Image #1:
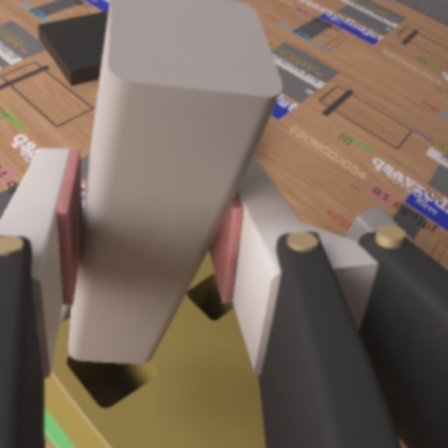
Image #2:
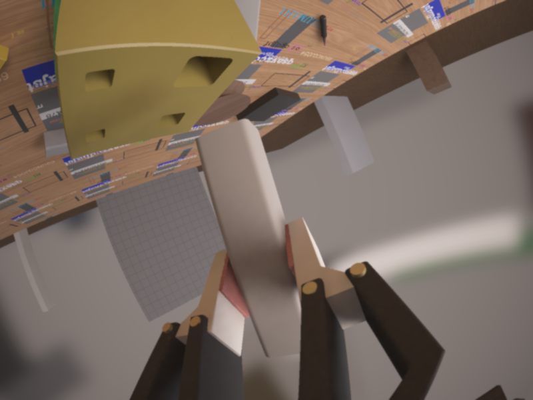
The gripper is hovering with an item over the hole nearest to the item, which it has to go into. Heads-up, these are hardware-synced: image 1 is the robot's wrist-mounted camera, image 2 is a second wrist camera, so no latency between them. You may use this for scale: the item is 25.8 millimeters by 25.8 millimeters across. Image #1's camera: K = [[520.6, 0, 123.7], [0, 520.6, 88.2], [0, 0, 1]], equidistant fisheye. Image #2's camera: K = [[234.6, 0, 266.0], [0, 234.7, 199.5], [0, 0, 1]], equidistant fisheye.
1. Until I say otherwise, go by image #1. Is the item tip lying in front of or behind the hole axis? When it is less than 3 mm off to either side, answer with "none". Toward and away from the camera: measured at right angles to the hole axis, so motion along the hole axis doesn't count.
none

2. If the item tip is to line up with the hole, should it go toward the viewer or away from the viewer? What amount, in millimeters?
Away, 0.8 mm

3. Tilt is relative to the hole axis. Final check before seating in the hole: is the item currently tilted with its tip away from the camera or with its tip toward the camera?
It is tilted with its tip 3° away from the camera.

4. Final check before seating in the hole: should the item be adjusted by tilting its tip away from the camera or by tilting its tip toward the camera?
It should be adjusted by tilting its tip 3° toward the camera.

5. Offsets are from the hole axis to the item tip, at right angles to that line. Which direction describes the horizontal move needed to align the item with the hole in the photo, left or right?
Right

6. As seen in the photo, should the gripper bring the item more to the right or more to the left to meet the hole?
It should bring it more to the right.
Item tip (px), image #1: (111, 324)
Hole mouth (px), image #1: (111, 367)
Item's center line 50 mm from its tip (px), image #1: (135, 241)
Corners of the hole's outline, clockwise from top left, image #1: (62, 359), (117, 325), (160, 374), (103, 412)
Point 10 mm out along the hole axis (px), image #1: (112, 357)
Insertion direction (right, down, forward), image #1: [-0.06, 0.80, 0.60]
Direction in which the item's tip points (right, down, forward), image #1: [-0.13, 0.75, 0.65]
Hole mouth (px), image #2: (202, 72)
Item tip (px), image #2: (228, 134)
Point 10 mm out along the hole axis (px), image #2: (208, 87)
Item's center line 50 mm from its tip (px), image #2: (258, 236)
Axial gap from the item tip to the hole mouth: 38.4 mm
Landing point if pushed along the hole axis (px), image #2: (204, 71)
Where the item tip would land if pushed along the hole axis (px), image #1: (107, 369)

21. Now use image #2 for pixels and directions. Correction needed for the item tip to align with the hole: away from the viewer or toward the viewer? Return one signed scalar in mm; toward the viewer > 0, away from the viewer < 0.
-1.0
